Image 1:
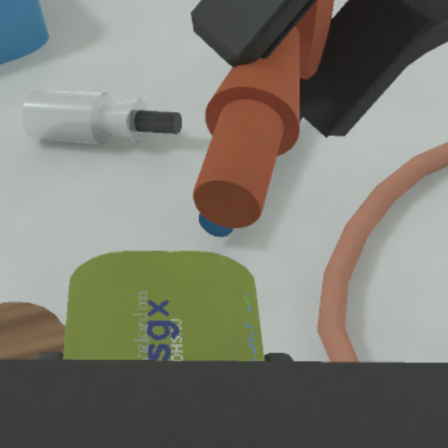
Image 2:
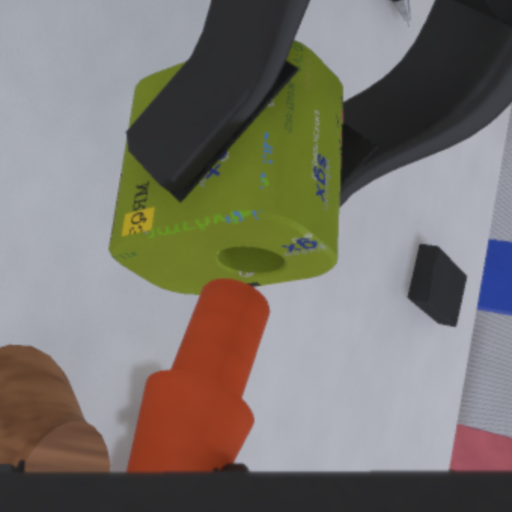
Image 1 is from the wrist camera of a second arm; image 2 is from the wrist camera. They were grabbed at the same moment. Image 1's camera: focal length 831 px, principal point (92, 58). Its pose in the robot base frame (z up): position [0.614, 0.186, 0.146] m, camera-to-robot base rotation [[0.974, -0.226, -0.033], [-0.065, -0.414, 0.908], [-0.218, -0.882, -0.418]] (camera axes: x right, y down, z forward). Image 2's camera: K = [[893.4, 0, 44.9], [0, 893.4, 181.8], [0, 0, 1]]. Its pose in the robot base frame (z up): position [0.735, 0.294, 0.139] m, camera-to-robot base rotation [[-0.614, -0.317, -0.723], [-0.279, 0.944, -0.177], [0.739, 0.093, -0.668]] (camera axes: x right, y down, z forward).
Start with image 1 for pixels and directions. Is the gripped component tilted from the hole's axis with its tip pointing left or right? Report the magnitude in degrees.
left, 17°

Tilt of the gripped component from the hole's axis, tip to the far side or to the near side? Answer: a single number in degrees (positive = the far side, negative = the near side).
-3

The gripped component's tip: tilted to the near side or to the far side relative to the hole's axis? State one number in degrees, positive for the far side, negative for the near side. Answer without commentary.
-3

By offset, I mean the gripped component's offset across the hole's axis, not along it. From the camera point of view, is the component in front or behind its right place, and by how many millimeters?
In front, 6 mm

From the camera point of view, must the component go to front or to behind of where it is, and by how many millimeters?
To behind, 6 mm
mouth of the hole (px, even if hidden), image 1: (143, 305)
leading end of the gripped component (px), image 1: (226, 204)
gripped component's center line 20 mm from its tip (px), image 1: (255, 110)
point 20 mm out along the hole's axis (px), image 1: (143, 188)
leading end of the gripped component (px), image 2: (236, 299)
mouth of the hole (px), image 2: (250, 261)
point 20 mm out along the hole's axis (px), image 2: (240, 386)
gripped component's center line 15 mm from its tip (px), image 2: (203, 391)
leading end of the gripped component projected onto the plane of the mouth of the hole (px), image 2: (242, 223)
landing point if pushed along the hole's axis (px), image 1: (233, 278)
